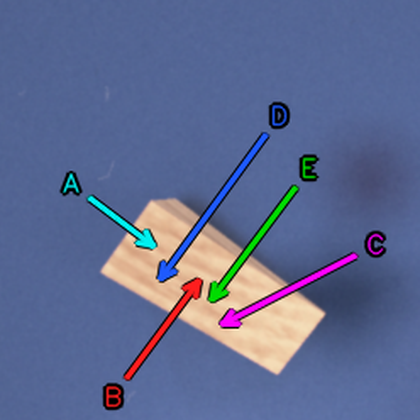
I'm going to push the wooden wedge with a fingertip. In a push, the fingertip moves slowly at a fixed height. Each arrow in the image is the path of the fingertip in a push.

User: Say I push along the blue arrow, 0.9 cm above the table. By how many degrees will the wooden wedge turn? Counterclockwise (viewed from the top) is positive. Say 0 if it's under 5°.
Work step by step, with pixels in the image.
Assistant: The push goes from (265, 135) to (161, 278).
In the image, it goes mostly down.
The center of mass is at (201, 275).
The push's line passes left of the center of mass.
Pushing down, left of the center of mass, turns it counterclockwise.
Answer: 53
